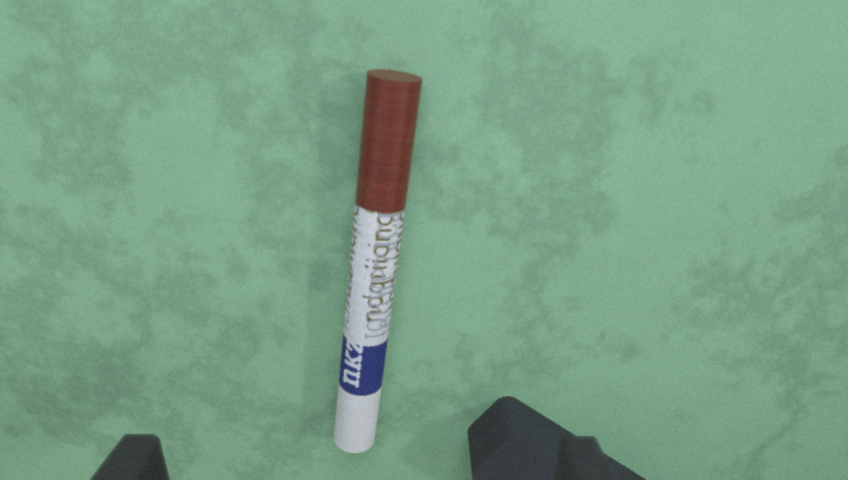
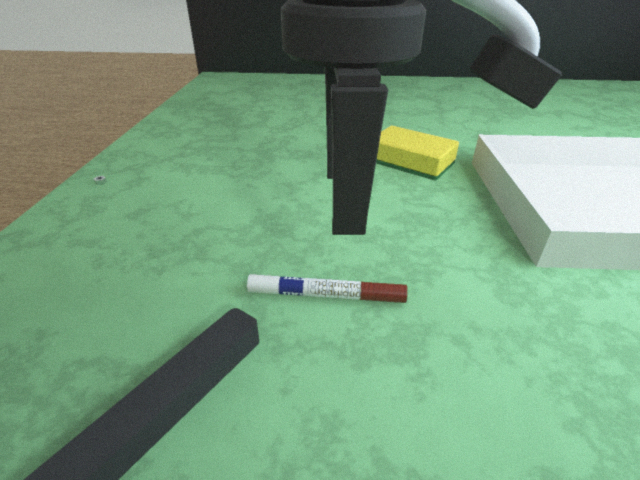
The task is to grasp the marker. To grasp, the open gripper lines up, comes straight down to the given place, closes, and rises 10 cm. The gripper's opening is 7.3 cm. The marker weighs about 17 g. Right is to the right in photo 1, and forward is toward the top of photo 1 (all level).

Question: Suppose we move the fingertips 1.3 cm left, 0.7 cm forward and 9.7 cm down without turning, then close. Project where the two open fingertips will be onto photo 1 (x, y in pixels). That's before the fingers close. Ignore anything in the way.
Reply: (238, 228) and (457, 230)

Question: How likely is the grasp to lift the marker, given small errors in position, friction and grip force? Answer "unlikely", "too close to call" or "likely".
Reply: likely
